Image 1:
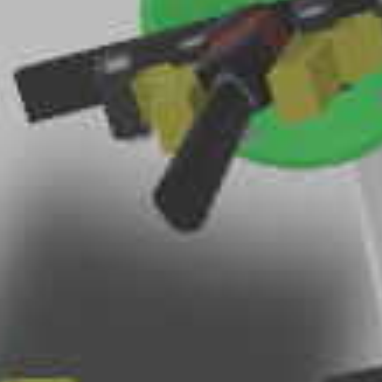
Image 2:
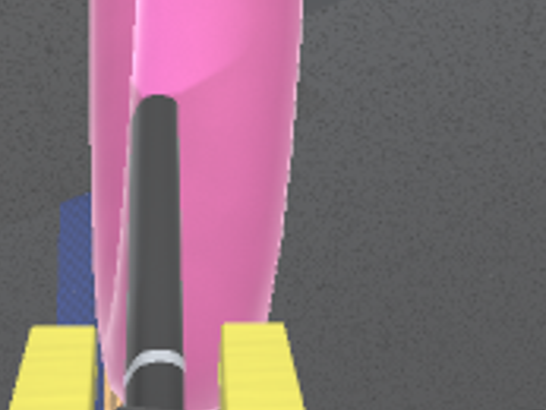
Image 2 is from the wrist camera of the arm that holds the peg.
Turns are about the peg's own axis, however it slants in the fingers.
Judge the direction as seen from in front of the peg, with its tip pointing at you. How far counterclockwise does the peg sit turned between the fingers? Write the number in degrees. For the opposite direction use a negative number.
16.9
